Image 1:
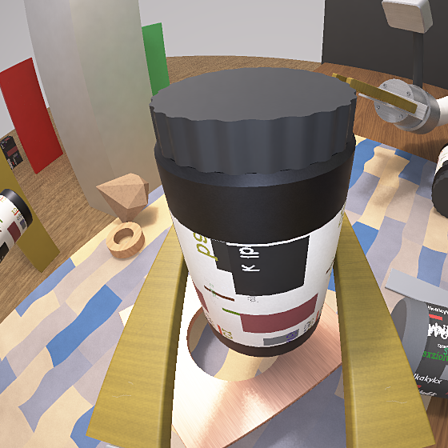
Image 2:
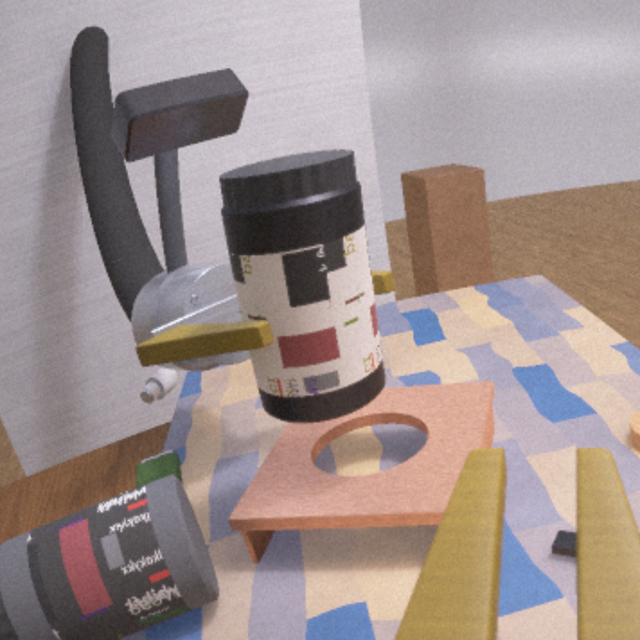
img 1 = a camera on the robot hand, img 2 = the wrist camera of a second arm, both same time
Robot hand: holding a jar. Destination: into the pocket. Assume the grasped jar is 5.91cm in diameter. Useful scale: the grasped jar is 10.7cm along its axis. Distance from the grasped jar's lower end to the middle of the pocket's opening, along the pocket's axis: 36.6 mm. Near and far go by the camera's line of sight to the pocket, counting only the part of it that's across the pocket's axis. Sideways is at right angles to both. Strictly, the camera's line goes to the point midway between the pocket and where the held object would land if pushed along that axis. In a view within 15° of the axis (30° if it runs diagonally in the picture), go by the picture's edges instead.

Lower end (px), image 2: (324, 393)
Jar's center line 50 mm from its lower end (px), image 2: (305, 291)
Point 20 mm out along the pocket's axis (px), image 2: (361, 407)
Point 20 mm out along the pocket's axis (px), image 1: (230, 320)
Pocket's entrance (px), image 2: (369, 442)
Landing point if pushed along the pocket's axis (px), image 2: (341, 460)
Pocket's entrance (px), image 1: (234, 334)

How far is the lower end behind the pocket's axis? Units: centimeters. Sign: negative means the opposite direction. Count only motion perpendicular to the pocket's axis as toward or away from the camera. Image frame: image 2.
-1.07

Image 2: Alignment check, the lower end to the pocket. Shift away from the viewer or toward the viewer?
Away

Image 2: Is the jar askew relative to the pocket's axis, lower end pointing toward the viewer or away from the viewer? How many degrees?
Away, 2°
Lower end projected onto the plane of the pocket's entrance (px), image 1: (265, 334)

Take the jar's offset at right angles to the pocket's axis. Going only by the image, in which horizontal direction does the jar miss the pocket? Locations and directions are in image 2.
Leftward

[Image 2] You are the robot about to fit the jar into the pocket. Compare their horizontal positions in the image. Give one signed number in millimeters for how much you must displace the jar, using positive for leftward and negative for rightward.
-16.0 mm
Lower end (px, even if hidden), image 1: (263, 305)

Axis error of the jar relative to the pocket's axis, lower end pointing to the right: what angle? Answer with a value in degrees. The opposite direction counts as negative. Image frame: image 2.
-2

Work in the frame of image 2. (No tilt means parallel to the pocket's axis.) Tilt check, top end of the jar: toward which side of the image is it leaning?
Right
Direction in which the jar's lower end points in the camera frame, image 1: [0.01, 0.75, 0.66]

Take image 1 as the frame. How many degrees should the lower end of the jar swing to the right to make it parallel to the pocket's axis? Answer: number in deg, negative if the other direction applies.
0
